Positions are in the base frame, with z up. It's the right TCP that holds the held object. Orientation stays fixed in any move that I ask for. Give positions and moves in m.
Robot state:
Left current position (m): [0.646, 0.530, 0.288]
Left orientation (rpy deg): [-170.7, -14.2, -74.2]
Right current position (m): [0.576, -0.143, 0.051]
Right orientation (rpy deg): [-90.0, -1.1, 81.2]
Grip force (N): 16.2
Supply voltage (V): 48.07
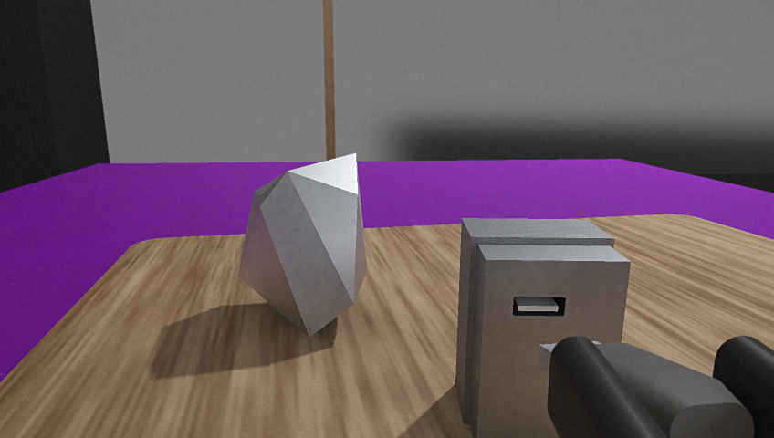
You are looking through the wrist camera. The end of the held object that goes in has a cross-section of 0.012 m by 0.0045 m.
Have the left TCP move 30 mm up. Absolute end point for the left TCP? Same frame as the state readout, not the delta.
[0.646, 0.530, 0.318]
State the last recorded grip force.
16.2 N
